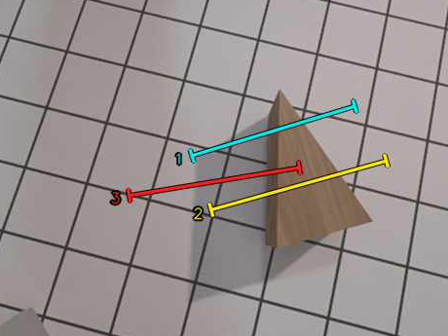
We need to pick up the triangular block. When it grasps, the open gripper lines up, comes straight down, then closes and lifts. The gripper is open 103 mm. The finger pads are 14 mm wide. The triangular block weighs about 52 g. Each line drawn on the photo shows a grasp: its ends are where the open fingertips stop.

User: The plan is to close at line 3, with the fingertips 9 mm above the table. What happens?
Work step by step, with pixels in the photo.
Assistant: Open fingertips: (129, 195) and (299, 167)
Way in: a finger hits the triangular block at (317, 165).
Answer: A finger hits the triangular block on the way in.
